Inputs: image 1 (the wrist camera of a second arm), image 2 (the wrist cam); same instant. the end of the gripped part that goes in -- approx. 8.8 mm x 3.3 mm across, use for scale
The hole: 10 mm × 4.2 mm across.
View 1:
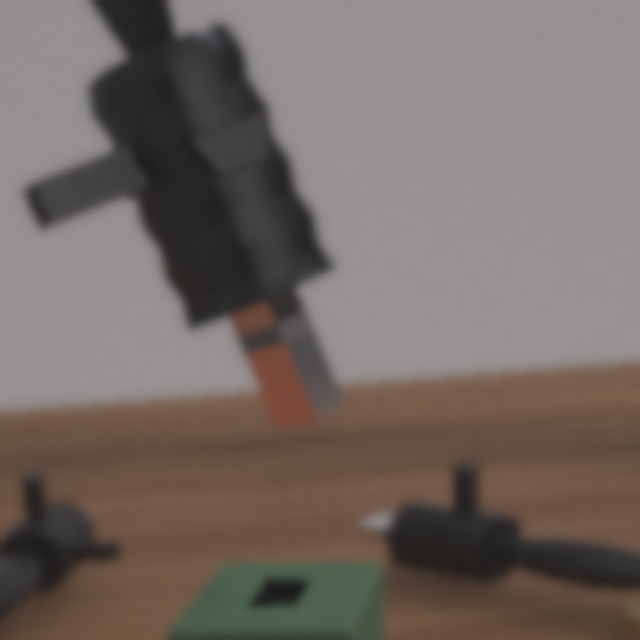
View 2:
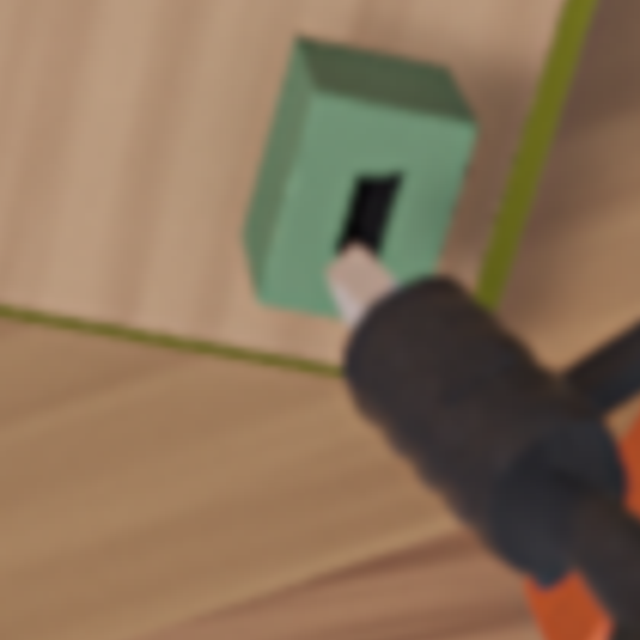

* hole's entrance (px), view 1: (280, 592)
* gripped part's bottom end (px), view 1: (313, 418)
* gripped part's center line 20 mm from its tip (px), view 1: (216, 193)
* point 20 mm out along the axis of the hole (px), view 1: (267, 361)
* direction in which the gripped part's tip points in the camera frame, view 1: [0.39, 0.90, 0.21]
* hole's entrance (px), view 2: (367, 218)
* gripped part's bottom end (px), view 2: (351, 289)
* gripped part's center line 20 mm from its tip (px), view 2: (476, 415)
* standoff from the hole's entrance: 0.0151 m
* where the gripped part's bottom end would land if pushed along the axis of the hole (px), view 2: (327, 215)
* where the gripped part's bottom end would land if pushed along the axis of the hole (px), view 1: (322, 590)
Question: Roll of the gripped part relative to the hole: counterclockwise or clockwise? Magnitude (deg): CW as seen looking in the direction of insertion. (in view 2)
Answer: 37 degrees counterclockwise
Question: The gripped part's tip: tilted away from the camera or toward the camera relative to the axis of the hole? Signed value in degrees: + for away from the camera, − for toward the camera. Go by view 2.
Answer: -12
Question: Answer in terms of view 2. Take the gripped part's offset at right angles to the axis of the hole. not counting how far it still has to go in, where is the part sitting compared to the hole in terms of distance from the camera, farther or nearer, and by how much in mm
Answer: nearer, 1.5 mm
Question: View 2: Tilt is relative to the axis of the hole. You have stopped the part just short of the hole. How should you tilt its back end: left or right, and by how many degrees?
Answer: Left, 17°
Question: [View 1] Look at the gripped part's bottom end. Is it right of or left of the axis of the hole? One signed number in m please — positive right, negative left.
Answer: 0.0036
